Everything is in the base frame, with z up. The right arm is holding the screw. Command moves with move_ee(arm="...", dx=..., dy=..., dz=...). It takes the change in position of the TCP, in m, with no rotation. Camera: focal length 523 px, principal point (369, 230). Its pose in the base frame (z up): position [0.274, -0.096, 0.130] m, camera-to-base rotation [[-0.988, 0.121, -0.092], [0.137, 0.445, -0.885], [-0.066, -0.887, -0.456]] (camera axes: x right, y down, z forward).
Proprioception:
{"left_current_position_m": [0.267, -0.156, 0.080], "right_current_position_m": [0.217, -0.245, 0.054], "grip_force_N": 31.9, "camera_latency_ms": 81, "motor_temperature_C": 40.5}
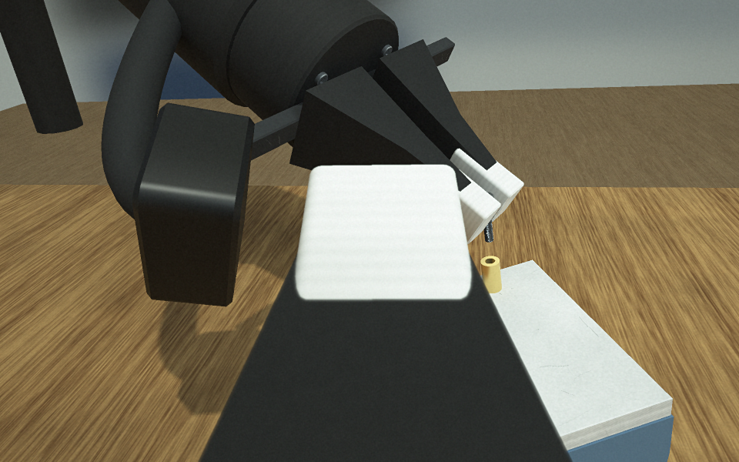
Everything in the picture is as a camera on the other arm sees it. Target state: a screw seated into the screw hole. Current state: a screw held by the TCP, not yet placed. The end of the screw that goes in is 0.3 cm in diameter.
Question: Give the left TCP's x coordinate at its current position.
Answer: 0.267
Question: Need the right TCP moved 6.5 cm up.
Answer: move_ee(arm="right", dx=0.000, dy=0.000, dz=0.065)
